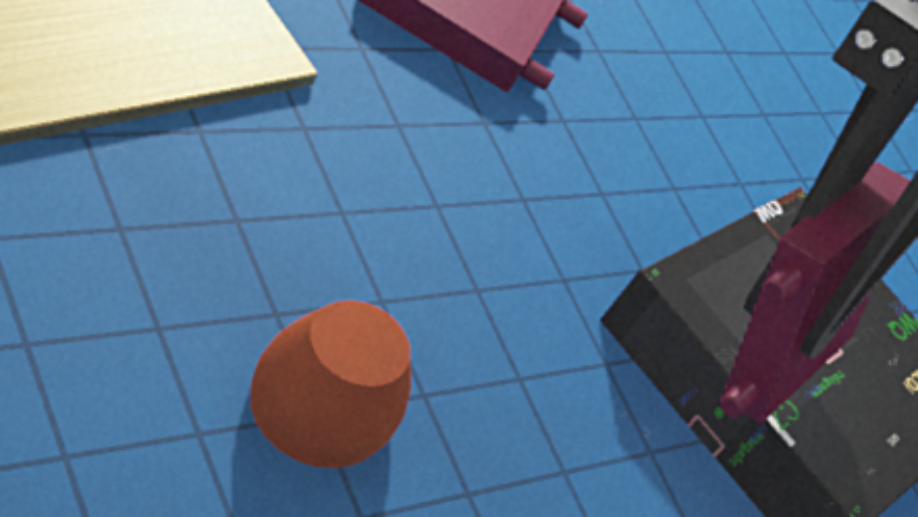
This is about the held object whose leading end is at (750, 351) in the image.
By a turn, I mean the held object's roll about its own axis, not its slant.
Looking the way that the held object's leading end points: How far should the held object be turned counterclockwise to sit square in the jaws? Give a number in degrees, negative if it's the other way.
6
